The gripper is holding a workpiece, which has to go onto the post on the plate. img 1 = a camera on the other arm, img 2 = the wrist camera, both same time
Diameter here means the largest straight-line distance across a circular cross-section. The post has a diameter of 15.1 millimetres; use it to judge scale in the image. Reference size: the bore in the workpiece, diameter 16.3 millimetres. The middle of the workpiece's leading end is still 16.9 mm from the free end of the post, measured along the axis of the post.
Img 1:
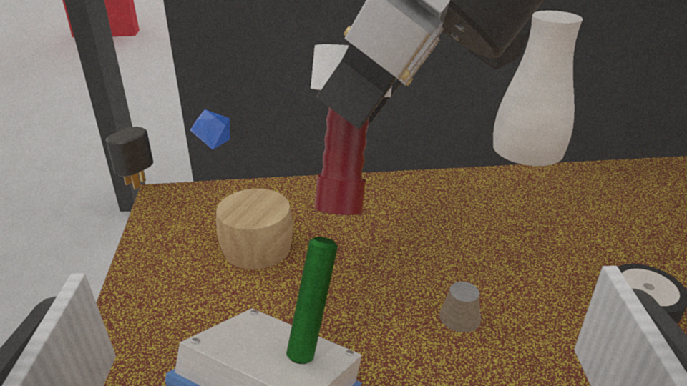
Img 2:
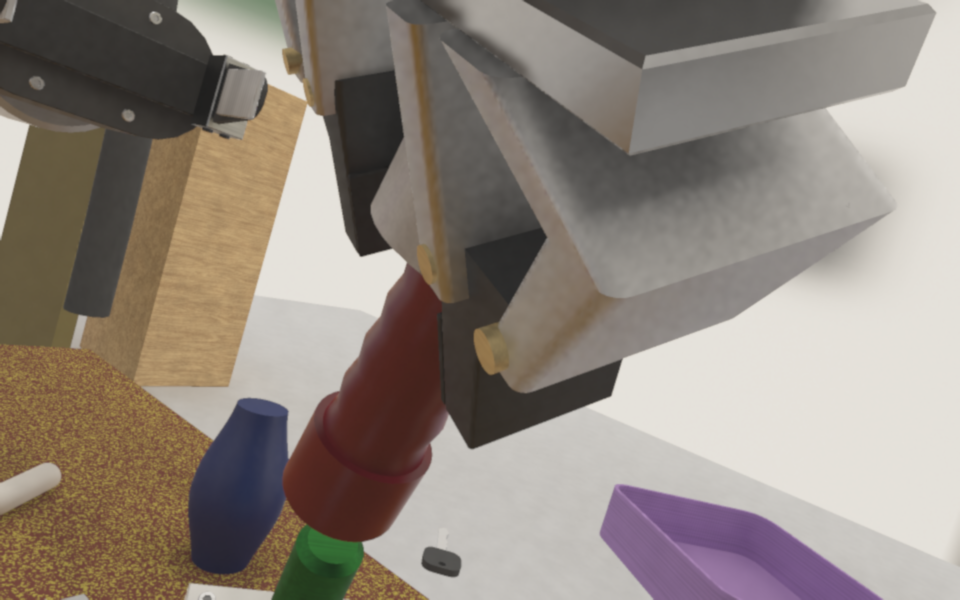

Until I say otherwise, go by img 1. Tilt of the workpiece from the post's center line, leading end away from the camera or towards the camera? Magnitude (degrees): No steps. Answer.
Towards, 1 degree

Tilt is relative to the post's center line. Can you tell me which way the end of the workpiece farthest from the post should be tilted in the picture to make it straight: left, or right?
Right

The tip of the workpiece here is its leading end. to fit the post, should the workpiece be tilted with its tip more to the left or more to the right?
left
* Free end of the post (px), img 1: [324, 240]
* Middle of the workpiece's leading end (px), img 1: [338, 209]
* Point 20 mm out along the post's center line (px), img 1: [332, 202]
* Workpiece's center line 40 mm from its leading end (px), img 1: [346, 130]
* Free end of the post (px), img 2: [333, 541]
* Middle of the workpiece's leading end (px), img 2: [341, 491]
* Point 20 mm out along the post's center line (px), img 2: [362, 478]
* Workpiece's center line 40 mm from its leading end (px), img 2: [430, 339]
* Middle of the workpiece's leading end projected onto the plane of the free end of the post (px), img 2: [317, 545]
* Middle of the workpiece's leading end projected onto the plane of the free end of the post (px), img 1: [331, 241]

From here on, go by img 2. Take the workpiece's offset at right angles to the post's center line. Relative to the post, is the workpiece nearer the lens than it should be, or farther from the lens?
Nearer

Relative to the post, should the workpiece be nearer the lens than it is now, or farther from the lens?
Farther
